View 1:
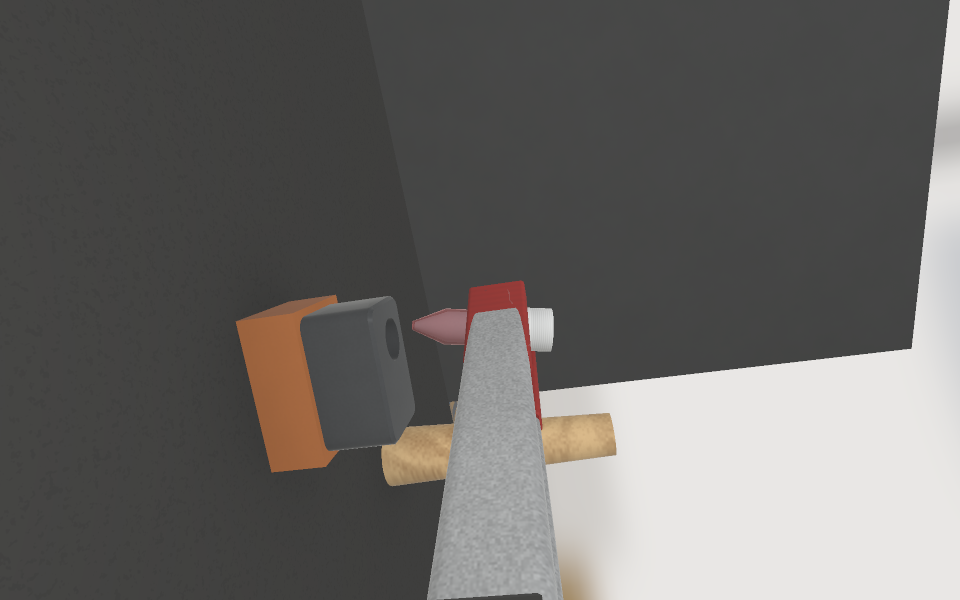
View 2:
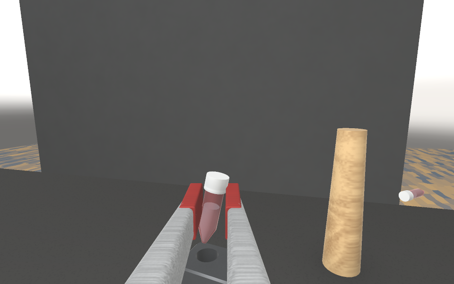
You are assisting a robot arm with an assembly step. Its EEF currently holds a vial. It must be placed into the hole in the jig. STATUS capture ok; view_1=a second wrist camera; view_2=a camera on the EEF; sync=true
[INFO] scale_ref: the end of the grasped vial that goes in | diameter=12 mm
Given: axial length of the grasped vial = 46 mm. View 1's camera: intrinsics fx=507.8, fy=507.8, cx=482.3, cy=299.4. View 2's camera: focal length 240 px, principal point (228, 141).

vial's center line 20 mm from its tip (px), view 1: (472, 327)
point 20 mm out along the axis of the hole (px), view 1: (451, 331)
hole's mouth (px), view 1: (392, 338)
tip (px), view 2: (204, 242)
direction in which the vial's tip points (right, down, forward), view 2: [-0.20, 0.97, 0.16]
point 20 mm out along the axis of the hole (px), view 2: (206, 225)
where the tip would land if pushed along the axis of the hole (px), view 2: (204, 252)
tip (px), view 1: (412, 325)
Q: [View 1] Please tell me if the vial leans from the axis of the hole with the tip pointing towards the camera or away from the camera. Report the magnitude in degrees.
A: 7° towards
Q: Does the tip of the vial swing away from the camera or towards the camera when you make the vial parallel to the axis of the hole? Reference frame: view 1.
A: away
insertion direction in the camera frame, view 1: [-0.98, 0.14, 0.12]
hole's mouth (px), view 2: (207, 254)
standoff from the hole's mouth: 7.0 mm
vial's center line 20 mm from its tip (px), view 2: (210, 213)
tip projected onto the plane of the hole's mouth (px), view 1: (392, 328)
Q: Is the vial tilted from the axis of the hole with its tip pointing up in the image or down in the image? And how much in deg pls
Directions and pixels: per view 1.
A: 9° up
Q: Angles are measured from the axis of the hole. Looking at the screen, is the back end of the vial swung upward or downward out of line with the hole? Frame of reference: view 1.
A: downward
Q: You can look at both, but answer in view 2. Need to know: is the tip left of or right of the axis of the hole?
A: left
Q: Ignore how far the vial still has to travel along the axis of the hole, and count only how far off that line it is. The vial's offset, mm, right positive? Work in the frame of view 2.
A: -1.8 mm
